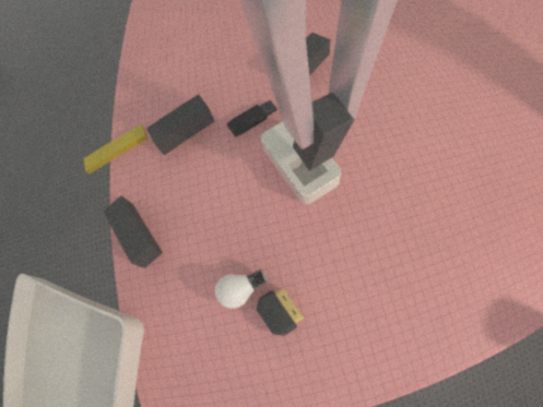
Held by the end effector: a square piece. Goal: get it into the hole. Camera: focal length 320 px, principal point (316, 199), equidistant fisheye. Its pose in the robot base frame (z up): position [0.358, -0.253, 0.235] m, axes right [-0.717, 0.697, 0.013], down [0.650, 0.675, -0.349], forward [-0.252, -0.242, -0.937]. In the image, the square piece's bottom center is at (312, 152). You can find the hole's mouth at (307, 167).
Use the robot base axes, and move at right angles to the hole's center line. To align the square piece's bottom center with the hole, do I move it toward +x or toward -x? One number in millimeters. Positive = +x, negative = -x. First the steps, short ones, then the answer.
Move to the right ≈ -3.8 mm, along [-0.73, 0.68, 0.00]
Move away from the viewer ≈ -4.1 mm, along [-0.68, -0.73, 0.00]
x: -3.8 × -0.73 + -4.1 × -0.68 = 5.6 mm
Answer: 5.6
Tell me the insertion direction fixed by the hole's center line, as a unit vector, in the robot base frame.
[0.00, 0.00, -1.00]
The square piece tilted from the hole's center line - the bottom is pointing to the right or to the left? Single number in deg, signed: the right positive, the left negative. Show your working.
Bottom at (312, 152)
50 mm back along its center line: (326, 117)
If it were straight, that would be at (313, 110)
The difference has a component of 13.5 px to the right
At about 1.75 px/mm, that's 13.5 / 1.75 = 7.7 mm
Its top leans asin(7.7 / 50) = 9° that way, so its bottom points to the left
Answer: -9
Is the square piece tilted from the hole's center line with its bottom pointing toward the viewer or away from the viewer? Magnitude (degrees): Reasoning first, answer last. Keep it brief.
Bottom at (312, 152)
50 mm back along its center line: (326, 117)
If it were straight, that would be at (313, 110)
The difference has a component of 6.5 px toward the viewer
At about 1.4 px/mm, that's 6.5 / 1.4 = 4.6 mm
Its top leans asin(4.6 / 50) = 5° that way, so its bottom points away from the viewer
Answer: 5 degrees away
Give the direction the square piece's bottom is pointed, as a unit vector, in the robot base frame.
[0.05, -0.17, -0.98]
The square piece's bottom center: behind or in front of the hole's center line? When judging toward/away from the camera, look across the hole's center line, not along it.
behind
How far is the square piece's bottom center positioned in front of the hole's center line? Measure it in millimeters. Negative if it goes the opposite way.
-4.1
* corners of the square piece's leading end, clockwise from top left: (293, 147), (316, 135), (331, 156), (309, 170)
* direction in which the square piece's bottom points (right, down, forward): [-0.17, 0.26, 0.95]
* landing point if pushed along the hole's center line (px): (312, 163)
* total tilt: 10 degrees
